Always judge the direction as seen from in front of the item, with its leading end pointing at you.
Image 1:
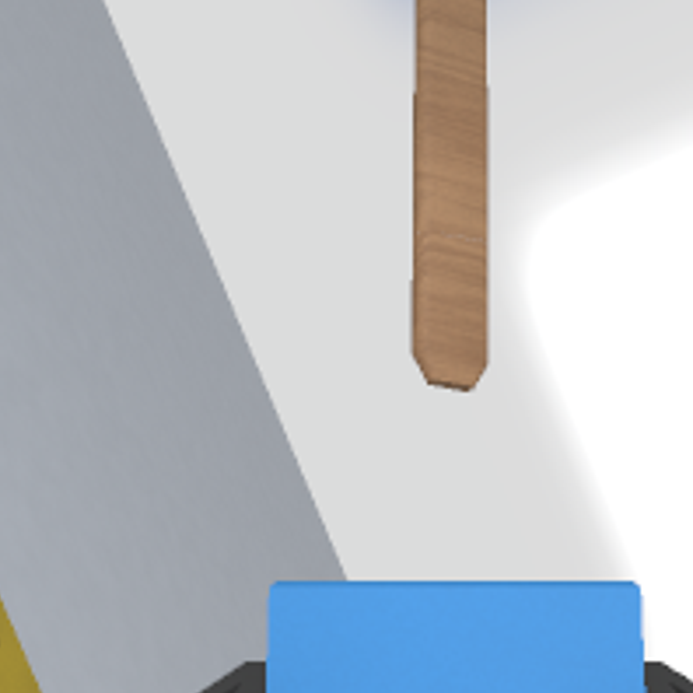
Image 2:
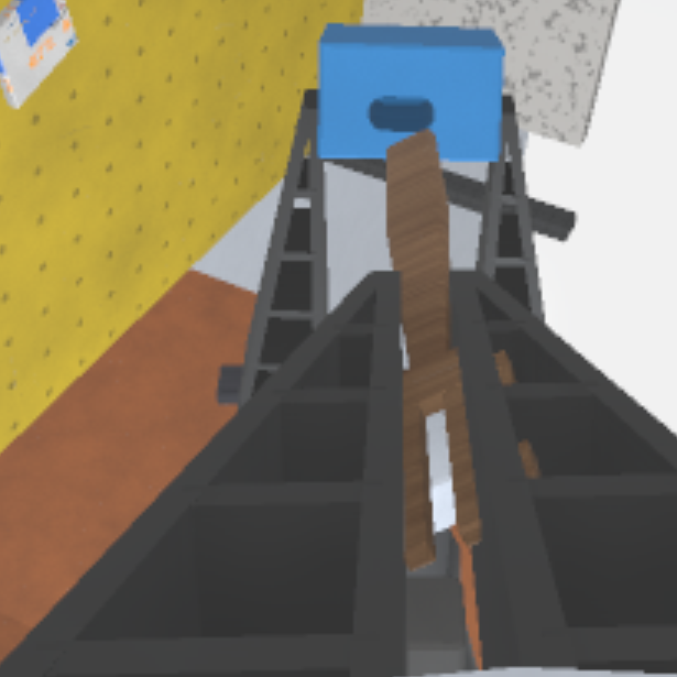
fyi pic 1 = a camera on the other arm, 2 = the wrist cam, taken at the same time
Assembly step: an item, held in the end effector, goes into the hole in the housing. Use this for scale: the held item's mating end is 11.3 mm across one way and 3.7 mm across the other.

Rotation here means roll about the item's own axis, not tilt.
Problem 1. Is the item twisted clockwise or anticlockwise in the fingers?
Clockwise
